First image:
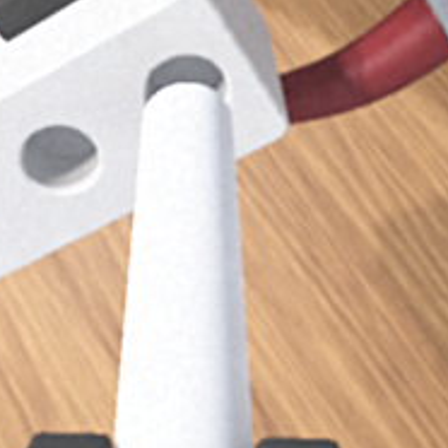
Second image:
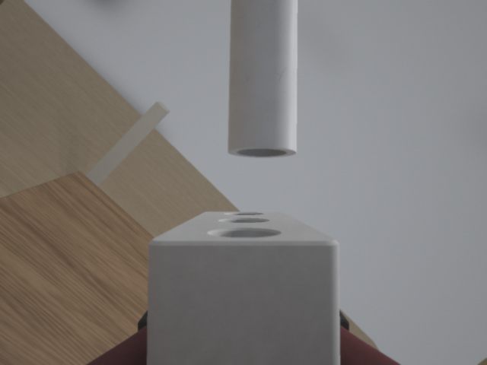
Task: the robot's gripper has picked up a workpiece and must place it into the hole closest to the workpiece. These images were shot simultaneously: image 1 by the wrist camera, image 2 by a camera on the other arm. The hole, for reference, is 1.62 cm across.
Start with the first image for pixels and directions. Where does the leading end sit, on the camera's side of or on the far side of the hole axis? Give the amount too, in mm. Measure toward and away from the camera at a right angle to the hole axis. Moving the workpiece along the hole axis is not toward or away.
Camera's side, 5 mm
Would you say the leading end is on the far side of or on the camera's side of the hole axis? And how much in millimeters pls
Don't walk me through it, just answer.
Camera's side, 5 mm
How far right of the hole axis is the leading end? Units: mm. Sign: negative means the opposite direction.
0
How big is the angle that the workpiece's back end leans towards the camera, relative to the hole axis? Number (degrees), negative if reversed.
0
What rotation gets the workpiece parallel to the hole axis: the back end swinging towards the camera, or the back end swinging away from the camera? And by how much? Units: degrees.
0 degrees
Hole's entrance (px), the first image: (187, 93)
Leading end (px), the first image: (188, 122)
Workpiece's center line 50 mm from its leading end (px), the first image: (185, 319)
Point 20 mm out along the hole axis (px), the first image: (189, 148)
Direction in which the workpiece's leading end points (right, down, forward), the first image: [0.04, -0.53, 0.85]
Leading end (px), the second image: (261, 152)
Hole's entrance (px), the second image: (244, 232)
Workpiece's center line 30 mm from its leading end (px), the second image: (263, 27)
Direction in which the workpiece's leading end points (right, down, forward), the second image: [-0.02, 1.00, -0.06]
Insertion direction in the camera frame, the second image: [0.00, 1.00, -0.03]
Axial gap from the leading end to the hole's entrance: 19 mm
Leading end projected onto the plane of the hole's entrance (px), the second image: (261, 233)
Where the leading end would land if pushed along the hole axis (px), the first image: (186, 72)
